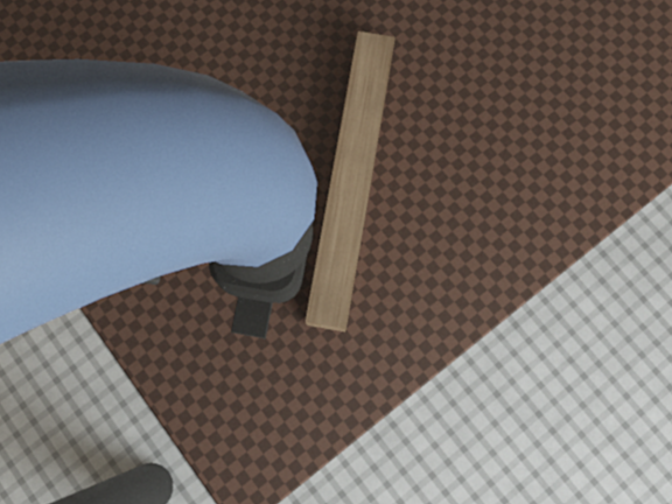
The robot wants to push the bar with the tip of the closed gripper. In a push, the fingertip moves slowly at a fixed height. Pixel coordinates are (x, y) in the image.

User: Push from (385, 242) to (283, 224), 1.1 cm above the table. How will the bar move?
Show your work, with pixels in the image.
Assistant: In the image, it goes mostly left.
The center of mass is at (351, 178).
The push's line passes below the center of mass.
Pushing left, below the center of mass, turns it clockwise.
Answer: It slides, and turns clockwise by about 30° (seen from above).
